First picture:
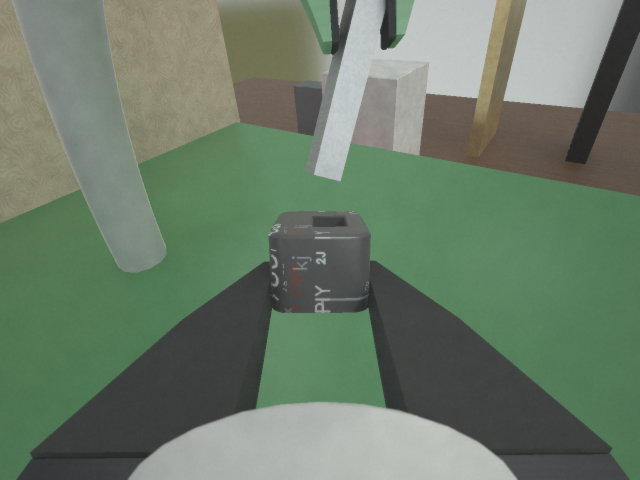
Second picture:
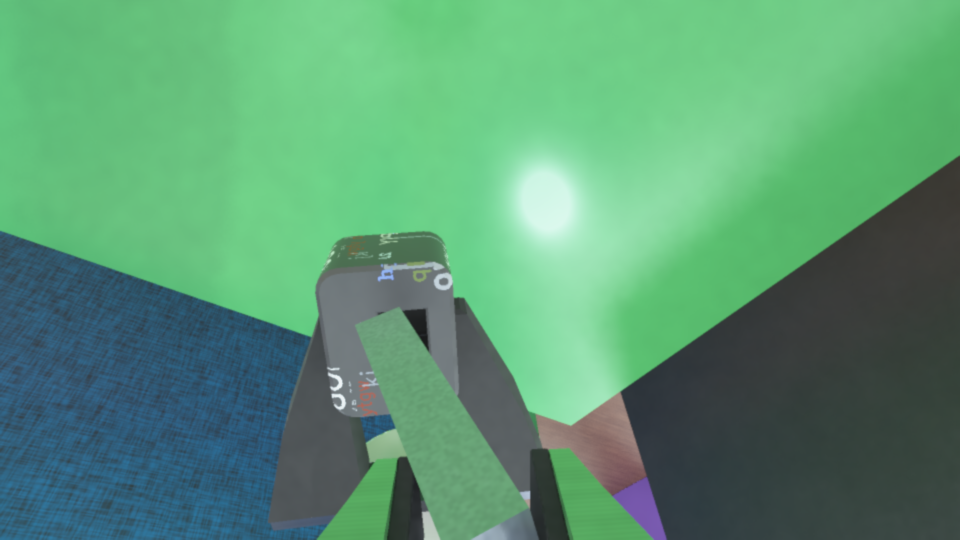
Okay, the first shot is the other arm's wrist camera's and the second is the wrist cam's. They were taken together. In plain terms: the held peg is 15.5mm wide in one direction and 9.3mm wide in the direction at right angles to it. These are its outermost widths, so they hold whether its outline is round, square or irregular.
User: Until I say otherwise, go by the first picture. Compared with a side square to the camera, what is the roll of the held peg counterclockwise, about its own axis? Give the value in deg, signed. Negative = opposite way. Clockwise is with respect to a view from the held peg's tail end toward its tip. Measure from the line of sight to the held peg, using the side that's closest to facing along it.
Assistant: 14

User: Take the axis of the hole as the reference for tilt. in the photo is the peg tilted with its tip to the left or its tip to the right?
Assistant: left

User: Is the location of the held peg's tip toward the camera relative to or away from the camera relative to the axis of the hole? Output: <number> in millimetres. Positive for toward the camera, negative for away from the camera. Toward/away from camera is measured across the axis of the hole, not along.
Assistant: -7.5

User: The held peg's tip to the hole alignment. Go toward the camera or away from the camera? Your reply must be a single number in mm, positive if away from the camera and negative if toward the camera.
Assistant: -7.5

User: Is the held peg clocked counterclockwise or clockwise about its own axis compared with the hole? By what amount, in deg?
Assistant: 13° counterclockwise

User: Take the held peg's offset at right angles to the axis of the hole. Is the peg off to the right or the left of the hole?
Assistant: It's off to the left.

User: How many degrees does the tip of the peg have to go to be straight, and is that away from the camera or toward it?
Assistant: 3°, away from the camera

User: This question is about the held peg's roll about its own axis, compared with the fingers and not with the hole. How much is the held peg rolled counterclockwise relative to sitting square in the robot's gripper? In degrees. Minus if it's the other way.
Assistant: 13
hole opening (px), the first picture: x=329, y=220
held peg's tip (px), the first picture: x=321, y=175
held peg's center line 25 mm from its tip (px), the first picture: x=340, y=102
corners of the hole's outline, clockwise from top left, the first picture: x=313, y=216, x=343, y=215, x=347, y=226, x=312, y=226
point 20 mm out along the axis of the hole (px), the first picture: x=329, y=160
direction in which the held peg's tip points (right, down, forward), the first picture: [-0.24, 0.95, 0.21]
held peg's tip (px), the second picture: x=389, y=348
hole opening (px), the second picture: x=404, y=344
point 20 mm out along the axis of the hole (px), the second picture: x=403, y=394
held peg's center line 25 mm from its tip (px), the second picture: x=422, y=414
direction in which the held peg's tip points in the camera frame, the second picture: [-0.37, -0.29, 0.88]
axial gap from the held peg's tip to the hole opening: 14.5 mm
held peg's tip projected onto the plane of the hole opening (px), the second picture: x=392, y=316
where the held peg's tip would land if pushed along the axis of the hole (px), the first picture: x=322, y=216
